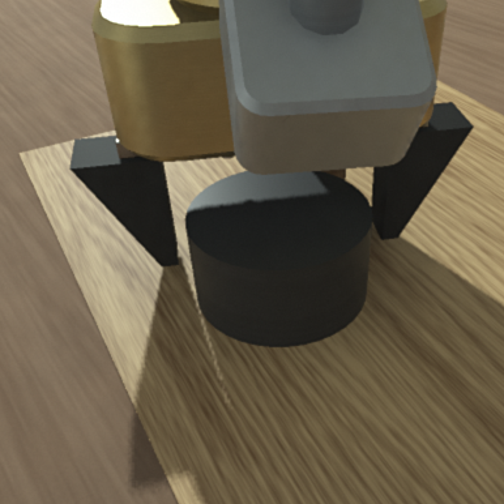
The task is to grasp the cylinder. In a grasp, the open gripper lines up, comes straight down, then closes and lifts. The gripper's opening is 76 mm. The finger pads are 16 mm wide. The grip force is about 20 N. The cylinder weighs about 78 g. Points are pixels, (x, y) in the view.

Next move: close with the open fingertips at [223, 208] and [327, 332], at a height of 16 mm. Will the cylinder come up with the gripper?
Yes.
